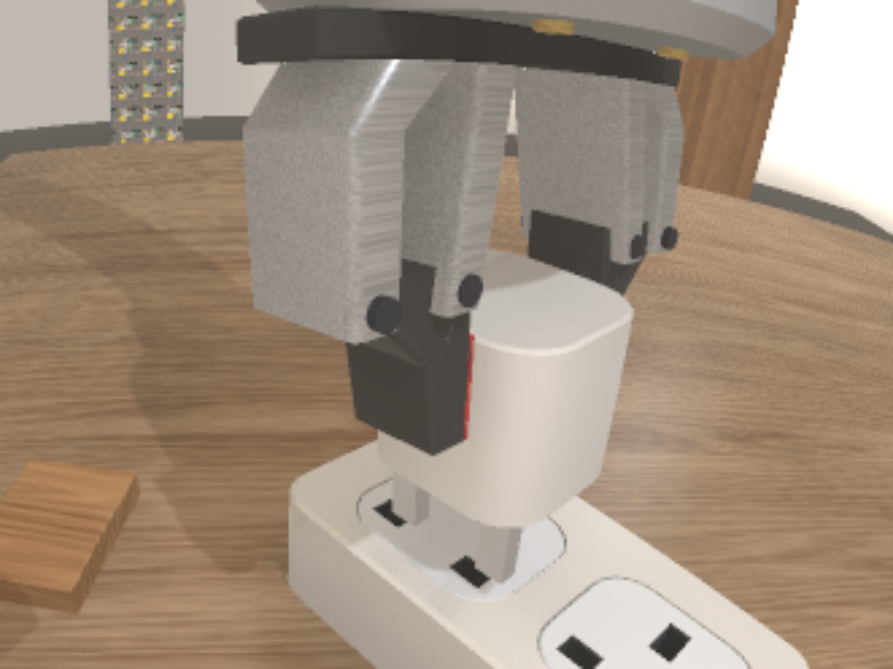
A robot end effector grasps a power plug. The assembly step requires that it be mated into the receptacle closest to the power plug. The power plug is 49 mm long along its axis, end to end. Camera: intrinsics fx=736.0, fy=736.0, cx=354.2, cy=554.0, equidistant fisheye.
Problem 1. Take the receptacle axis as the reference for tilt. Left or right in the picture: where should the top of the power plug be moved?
Right
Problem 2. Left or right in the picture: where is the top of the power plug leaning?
Left
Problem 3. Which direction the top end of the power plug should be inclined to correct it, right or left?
It should be inclined to the right.
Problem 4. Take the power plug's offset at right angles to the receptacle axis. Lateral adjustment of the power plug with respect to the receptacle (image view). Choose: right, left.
Left
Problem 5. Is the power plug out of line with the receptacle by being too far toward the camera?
Yes
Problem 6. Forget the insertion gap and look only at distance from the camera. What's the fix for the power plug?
Move it away from the camera.
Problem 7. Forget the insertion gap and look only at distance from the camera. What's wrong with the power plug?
Too close to the camera.
